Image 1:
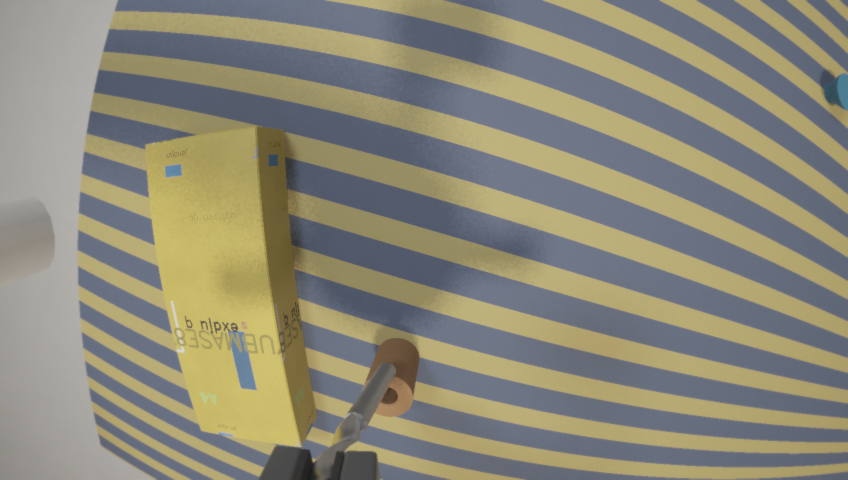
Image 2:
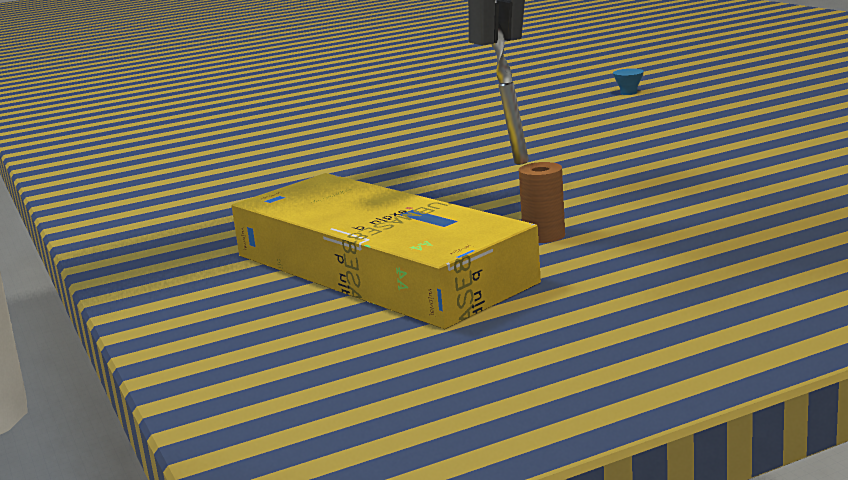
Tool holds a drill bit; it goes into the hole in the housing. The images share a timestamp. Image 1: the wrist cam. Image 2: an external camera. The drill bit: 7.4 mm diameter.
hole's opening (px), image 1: [387, 396]
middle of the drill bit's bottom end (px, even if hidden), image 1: [387, 370]
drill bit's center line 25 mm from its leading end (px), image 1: [369, 399]
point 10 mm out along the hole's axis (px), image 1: [383, 410]
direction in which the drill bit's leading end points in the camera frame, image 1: [0.15, -0.11, 0.98]
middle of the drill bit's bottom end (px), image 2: [521, 162]
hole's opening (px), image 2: [540, 168]
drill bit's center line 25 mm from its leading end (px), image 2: [512, 114]
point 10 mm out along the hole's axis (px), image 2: [539, 148]
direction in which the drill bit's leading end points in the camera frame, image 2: [0.22, 0.92, 0.33]
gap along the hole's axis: 0.5 mm
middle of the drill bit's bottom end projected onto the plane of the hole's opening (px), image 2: [521, 163]
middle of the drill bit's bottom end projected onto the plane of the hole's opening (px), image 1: [387, 369]

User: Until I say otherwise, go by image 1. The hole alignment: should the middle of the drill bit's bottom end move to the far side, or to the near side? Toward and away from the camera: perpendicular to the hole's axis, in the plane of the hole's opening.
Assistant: far side

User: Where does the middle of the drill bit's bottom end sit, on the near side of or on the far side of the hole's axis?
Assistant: near side

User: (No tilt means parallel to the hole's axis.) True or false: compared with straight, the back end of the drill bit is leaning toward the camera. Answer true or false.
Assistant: true

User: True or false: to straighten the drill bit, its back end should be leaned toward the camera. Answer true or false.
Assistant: false

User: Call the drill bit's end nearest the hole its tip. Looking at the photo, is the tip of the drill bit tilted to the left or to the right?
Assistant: To the right.

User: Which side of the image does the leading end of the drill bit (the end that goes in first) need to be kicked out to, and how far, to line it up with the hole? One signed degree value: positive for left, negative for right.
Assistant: 6.5°
